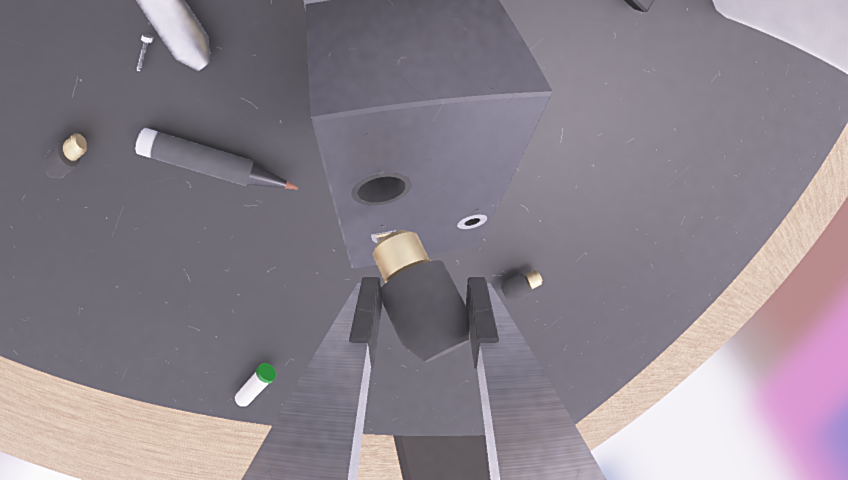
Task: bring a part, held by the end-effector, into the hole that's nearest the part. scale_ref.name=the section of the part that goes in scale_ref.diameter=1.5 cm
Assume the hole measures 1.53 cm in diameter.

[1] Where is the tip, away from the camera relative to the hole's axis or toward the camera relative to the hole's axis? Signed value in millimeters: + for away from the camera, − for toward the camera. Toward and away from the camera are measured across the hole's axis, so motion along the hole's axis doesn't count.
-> 4.8

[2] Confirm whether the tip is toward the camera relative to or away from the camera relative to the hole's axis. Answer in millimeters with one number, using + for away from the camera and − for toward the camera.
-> 4.8

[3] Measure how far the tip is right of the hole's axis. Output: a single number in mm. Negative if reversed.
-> 0.1

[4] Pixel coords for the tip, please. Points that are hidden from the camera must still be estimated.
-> (392, 239)

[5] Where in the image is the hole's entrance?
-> (381, 190)

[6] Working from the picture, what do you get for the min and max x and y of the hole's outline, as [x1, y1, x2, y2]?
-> [357, 176, 405, 202]

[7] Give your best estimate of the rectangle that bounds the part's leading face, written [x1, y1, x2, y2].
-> [376, 230, 407, 248]

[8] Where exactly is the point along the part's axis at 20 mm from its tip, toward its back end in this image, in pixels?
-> (420, 297)

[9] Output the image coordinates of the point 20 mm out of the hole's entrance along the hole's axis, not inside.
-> (393, 248)

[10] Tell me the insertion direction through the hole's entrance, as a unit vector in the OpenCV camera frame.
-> [-0.22, -0.90, 0.37]

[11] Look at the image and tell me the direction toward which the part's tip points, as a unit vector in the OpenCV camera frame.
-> [-0.43, -0.84, 0.34]

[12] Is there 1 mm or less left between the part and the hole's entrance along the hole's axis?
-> No

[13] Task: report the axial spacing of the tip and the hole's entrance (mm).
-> 15.2

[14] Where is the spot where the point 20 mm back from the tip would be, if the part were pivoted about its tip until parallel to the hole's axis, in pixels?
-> (405, 301)

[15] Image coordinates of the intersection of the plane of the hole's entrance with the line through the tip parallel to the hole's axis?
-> (383, 197)
